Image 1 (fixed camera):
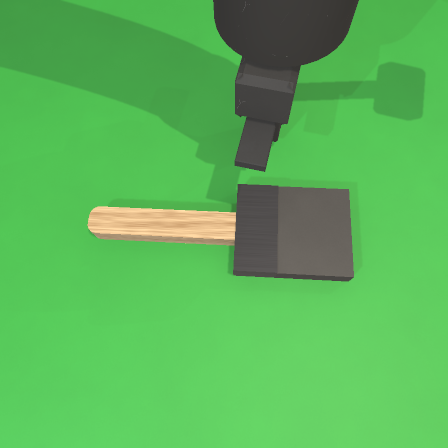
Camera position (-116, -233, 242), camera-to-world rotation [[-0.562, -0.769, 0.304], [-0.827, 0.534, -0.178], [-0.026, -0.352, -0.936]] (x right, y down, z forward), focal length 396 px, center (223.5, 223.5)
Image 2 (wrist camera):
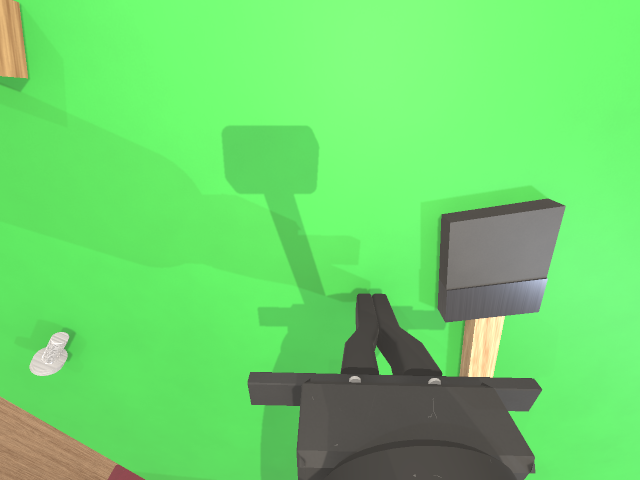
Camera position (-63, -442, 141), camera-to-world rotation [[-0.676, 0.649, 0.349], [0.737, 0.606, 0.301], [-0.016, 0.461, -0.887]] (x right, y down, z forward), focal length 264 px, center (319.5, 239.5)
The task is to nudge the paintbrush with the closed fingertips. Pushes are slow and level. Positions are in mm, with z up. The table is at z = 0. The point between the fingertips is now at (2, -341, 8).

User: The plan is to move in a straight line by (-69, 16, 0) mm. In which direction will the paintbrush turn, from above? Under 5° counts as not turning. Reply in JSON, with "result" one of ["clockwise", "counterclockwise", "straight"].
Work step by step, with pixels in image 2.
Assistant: The push goes from (370, 304) to (478, 251).
In image 2, it goes mostly right.
The center of mass is at (486, 301).
The push's line passes above the center of mass.
Pushing right, above the center of mass, turns it clockwise.
Answer: {"result": "clockwise"}
